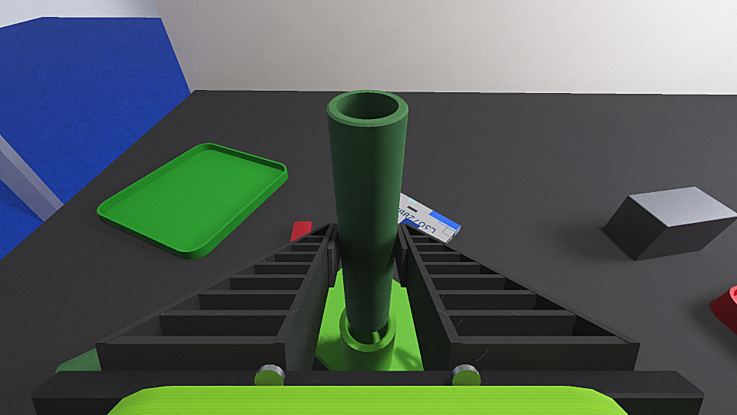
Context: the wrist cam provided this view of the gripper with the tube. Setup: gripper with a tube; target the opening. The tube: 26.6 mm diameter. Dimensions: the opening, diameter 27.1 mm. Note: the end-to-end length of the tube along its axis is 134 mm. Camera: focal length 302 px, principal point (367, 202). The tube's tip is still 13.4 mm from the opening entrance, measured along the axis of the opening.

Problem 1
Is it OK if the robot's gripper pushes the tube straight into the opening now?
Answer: Yes. It's lined up and straight, so push it straight in.
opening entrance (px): (367, 322)
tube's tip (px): (367, 311)
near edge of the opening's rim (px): (367, 343)
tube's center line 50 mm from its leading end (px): (367, 262)
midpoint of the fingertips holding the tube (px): (367, 239)
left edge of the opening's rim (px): (347, 322)
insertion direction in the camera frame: [0.00, 0.74, 0.67]
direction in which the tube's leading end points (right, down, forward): [0.00, 0.74, 0.67]
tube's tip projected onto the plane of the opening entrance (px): (367, 322)
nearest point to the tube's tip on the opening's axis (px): (367, 312)
